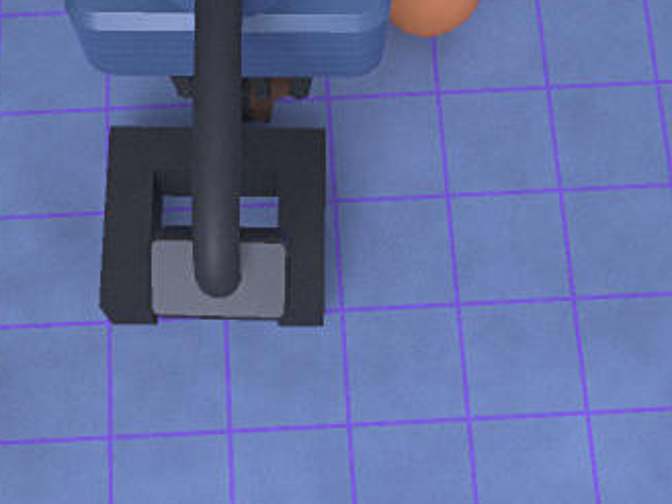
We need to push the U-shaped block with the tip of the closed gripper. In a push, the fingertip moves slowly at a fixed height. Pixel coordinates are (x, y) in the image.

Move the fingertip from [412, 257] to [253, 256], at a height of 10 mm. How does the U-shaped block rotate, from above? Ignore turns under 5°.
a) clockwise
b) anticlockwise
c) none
a

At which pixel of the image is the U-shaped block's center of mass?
[218, 211]

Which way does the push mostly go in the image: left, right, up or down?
left
